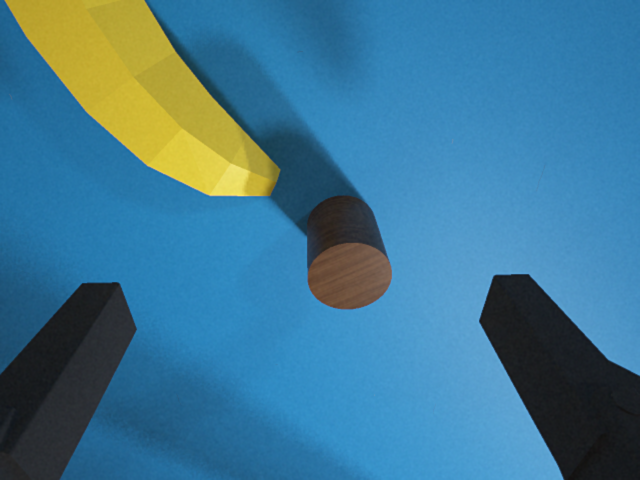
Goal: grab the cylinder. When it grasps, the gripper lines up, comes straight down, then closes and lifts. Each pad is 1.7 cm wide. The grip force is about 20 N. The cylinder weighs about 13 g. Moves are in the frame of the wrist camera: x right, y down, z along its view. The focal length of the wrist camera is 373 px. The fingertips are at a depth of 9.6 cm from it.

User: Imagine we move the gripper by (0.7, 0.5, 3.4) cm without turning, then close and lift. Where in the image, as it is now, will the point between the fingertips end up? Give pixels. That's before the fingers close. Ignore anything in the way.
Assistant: (333, 302)

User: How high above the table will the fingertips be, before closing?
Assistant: 3.5 cm

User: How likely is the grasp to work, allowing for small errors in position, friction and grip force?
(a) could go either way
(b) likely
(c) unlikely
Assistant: a

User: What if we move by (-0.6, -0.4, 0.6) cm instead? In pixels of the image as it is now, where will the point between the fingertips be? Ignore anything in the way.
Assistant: (289, 285)

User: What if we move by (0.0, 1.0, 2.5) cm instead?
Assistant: (311, 322)
